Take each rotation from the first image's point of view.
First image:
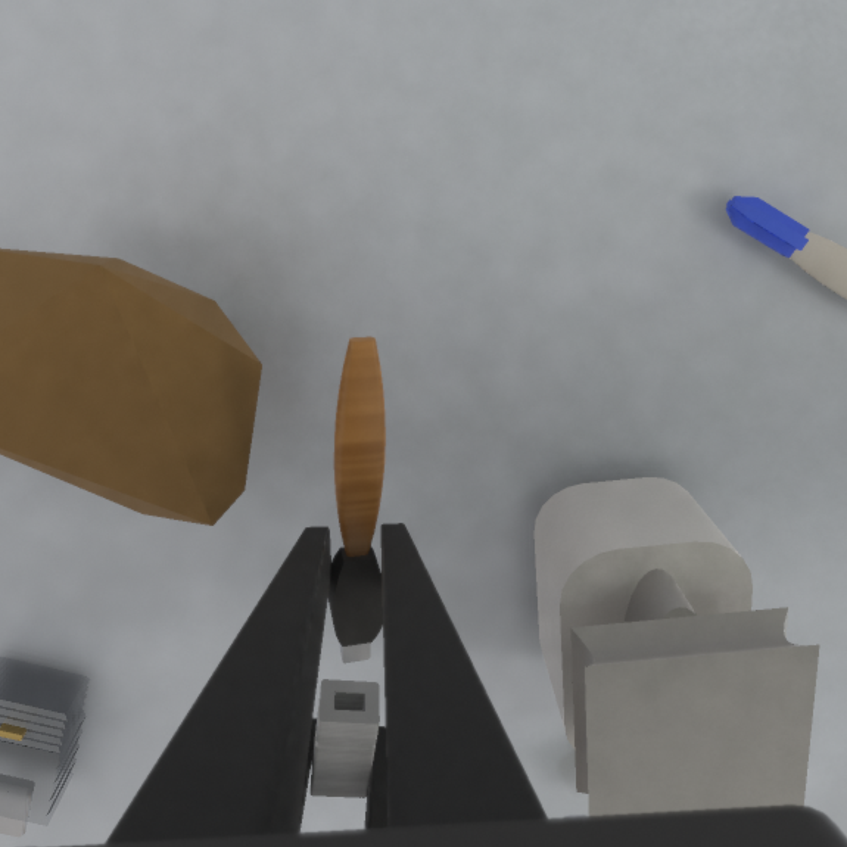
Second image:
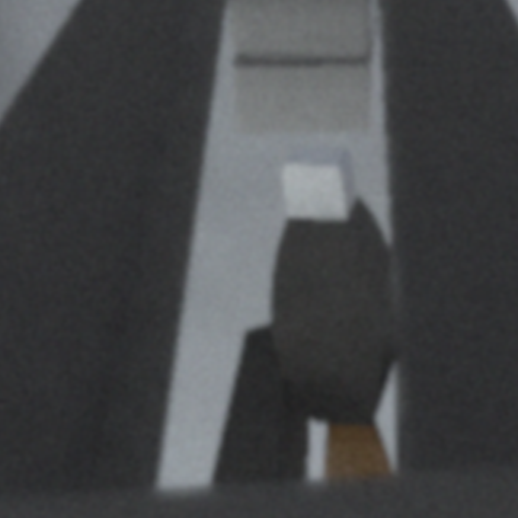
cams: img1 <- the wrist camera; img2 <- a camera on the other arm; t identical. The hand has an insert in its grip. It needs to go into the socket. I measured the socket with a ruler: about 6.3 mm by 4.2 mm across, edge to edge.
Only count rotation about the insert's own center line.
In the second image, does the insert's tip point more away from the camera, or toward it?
toward

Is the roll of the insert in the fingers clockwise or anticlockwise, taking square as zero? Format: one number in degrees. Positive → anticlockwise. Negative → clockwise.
11

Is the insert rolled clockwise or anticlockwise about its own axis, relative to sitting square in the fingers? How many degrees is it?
11° anticlockwise
